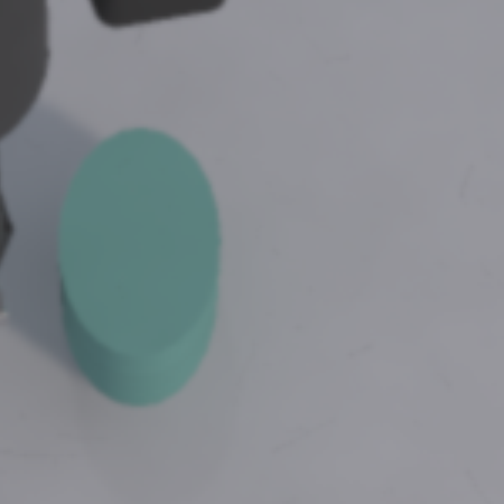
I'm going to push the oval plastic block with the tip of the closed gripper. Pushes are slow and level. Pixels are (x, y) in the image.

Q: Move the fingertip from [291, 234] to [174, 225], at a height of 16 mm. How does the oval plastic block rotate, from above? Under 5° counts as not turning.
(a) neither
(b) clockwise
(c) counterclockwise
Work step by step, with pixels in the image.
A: In the image, it goes mostly left.
The center of mass is at [139, 266].
The push's line passes above the center of mass.
Pushing left, above the center of mass, turns it counterclockwise.
Answer: c
